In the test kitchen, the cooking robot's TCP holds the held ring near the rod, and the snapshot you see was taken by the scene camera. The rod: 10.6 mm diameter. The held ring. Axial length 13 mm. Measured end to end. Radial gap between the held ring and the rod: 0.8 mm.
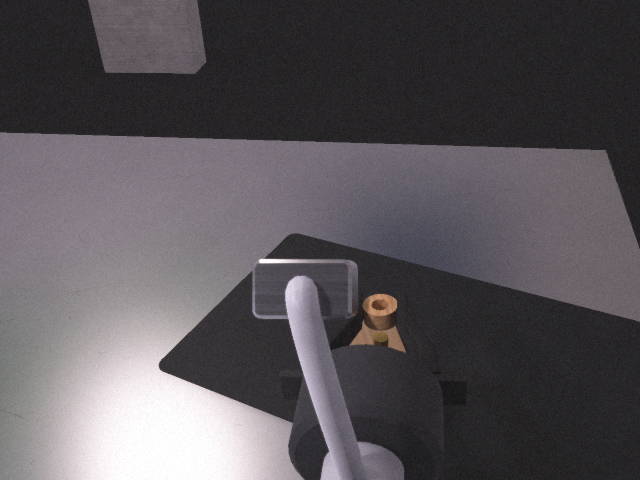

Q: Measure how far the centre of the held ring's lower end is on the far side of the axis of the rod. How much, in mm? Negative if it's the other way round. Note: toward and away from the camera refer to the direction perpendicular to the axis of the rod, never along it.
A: +3

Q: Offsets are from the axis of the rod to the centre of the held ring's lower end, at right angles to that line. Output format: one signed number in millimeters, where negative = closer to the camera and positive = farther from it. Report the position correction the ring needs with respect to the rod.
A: -3

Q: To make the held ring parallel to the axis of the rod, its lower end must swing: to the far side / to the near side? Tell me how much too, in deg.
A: 1 deg to the far side

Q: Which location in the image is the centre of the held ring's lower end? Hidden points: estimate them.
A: (380, 319)

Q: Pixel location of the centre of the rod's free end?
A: (380, 336)

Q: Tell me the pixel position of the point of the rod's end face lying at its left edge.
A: (373, 336)

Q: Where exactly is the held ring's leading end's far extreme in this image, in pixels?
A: (380, 309)

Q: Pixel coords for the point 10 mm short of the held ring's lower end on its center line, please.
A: (380, 308)

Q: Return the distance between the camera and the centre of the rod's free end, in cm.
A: 49.5 cm

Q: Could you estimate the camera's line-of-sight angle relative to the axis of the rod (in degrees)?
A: 48

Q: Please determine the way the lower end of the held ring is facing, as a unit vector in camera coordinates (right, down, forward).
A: [0.09, 0.84, 0.54]

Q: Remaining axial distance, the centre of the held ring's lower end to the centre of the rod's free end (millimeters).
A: 14 mm

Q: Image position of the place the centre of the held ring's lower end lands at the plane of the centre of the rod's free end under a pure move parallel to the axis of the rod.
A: (381, 334)

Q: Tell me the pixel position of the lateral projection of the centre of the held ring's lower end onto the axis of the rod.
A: (380, 322)
